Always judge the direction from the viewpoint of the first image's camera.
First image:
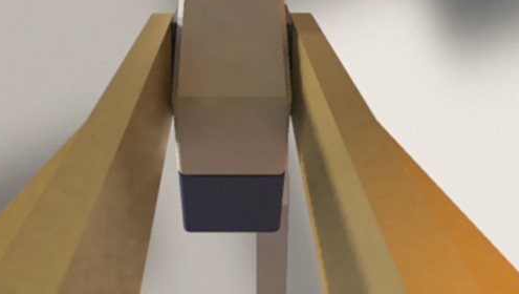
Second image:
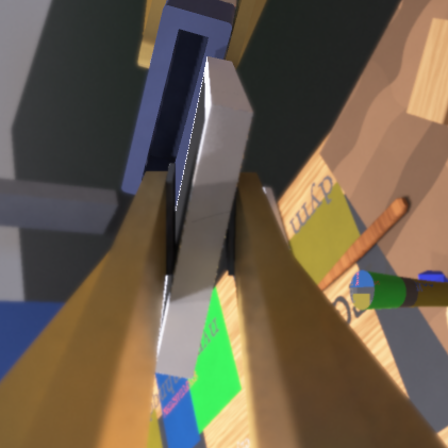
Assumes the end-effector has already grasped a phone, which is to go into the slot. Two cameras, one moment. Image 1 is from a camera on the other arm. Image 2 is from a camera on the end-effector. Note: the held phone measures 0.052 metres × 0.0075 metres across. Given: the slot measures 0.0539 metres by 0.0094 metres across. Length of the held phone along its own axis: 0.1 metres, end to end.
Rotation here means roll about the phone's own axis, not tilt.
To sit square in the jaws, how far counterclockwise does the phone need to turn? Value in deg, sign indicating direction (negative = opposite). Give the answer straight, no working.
-11

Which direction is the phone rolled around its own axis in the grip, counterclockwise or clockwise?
counterclockwise
